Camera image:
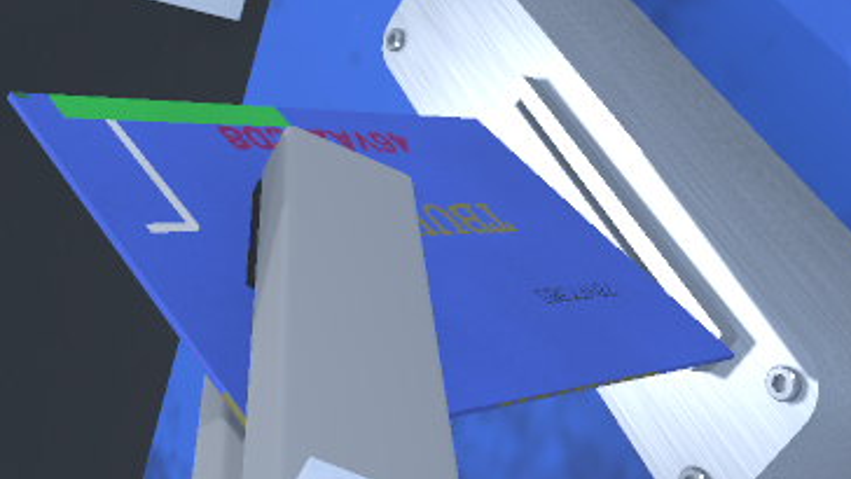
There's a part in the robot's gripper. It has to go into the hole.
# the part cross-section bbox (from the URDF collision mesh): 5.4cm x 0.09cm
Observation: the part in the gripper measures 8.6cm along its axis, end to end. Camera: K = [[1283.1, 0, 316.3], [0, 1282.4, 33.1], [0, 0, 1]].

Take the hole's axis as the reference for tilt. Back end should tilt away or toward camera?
away

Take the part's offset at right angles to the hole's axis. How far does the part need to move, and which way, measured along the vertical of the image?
3 mm toward the top

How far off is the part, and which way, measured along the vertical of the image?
3 mm toward the bottom

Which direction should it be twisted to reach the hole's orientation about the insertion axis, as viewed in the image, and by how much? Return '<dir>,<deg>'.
clockwise,5

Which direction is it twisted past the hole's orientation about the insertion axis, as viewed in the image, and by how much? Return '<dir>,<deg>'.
counterclockwise,5

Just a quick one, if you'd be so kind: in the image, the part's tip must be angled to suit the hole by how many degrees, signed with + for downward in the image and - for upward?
+7°

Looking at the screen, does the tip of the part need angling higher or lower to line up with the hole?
Lower

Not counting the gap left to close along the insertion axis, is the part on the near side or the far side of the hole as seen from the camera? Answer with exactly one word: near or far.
near

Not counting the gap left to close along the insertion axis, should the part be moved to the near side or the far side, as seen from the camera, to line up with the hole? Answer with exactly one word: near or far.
far
